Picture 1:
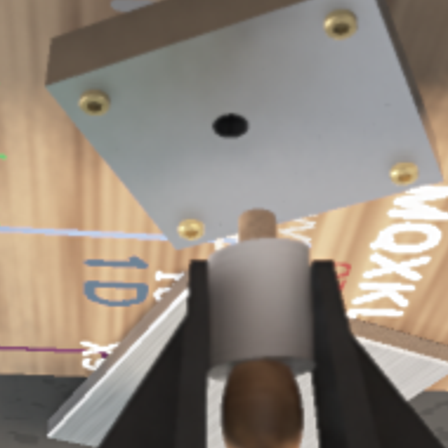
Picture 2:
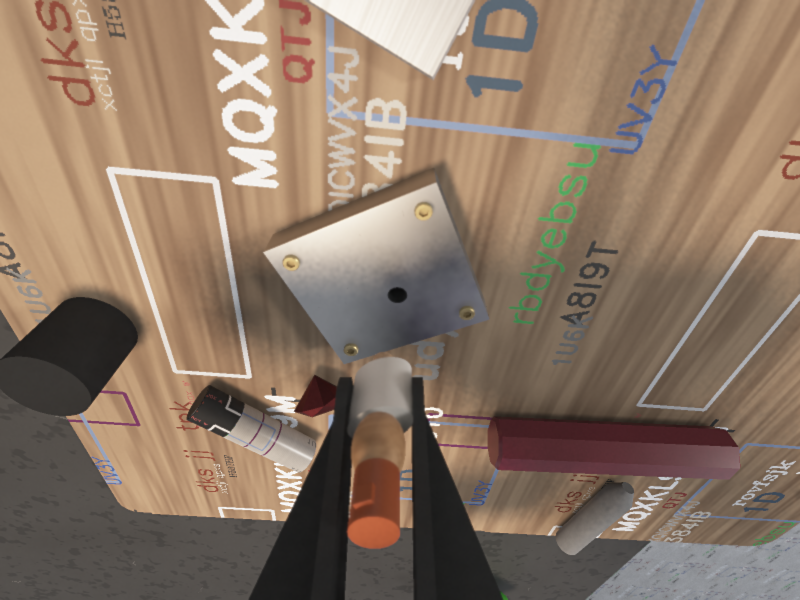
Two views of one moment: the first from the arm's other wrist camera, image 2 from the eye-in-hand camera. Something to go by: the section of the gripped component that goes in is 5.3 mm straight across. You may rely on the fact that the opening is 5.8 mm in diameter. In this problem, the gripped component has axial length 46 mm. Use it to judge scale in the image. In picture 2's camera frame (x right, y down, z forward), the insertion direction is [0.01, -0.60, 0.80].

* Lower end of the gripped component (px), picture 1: [257, 217]
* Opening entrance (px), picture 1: [230, 126]
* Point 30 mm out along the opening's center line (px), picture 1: [234, 287]
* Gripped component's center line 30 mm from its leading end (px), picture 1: [262, 427]
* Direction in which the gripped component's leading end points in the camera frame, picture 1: [0.00, -0.89, 0.46]
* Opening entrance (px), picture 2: [397, 295]
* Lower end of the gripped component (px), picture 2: [383, 359]
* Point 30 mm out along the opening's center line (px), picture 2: [395, 371]
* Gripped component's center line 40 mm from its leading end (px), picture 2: [375, 501]
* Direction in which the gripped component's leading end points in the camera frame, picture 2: [0.00, -0.48, 0.88]
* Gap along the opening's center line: 21.5 mm
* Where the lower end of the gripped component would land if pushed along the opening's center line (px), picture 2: [386, 308]
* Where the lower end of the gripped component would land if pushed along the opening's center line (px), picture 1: [252, 105]
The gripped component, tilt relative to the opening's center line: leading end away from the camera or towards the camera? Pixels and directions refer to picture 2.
Away
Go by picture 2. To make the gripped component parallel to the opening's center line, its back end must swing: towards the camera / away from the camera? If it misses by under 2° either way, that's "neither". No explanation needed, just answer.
Away
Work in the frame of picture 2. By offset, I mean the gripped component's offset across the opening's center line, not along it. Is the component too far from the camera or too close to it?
Too far from the camera, by 4.9 mm.
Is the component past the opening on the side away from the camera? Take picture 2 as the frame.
Yes
